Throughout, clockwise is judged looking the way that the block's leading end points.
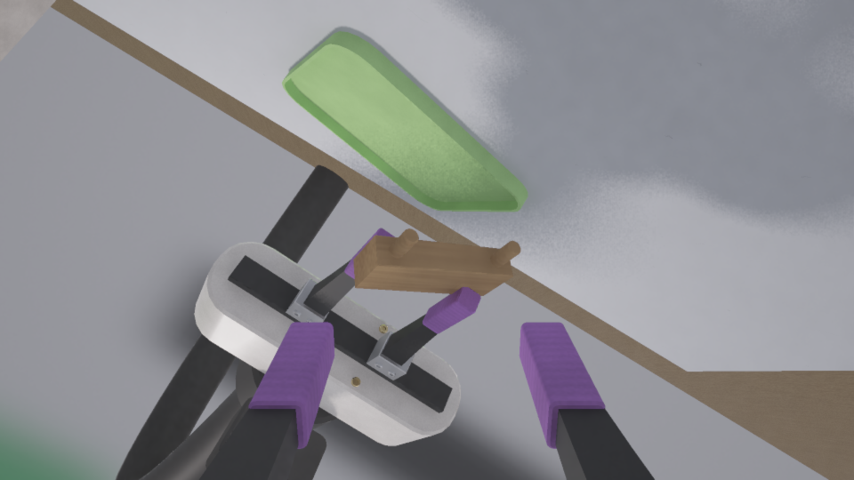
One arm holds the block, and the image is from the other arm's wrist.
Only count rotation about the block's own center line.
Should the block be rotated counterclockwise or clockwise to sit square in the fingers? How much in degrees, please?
counterclockwise, 32°
